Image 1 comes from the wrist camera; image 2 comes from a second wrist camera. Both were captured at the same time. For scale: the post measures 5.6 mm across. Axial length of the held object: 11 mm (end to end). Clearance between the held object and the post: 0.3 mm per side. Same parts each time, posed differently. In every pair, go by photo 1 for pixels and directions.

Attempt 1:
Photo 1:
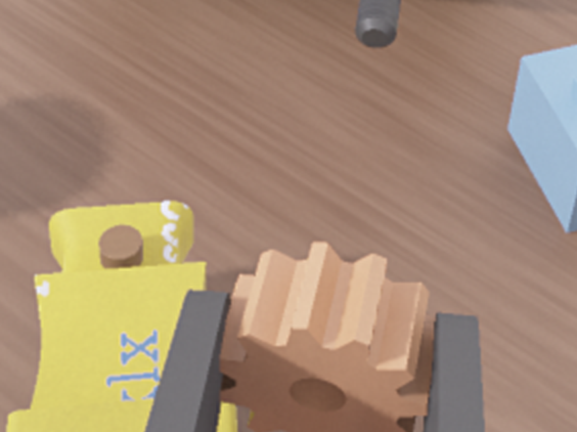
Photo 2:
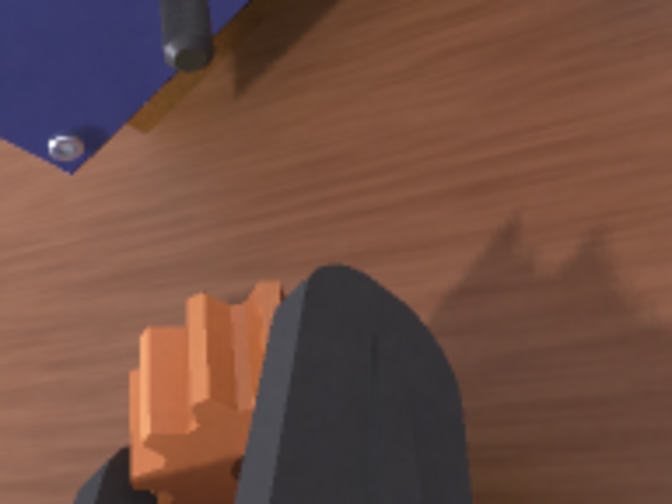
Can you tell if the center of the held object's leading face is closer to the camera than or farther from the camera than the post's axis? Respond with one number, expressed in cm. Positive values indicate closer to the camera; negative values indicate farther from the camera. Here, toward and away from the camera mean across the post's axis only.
-0.4
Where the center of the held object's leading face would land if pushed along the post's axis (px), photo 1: [373, 61]

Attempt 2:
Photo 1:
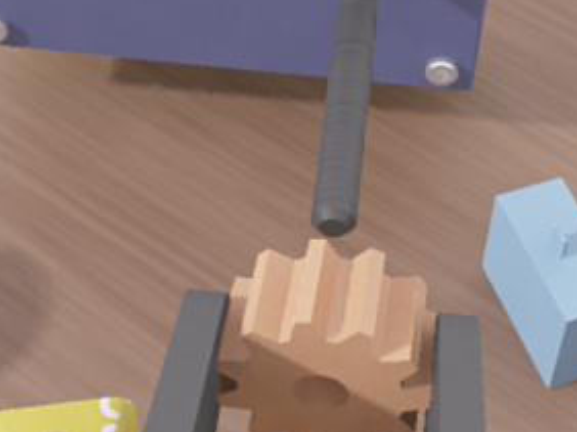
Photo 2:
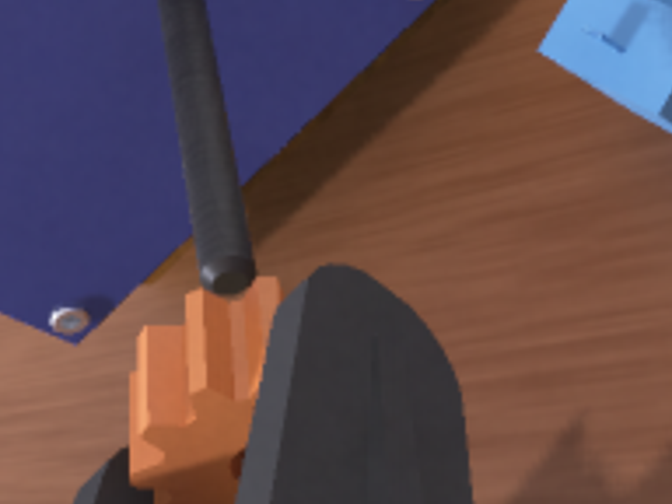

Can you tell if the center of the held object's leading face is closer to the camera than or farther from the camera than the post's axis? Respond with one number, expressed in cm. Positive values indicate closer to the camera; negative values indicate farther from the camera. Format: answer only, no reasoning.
0.0
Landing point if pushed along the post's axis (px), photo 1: [343, 231]
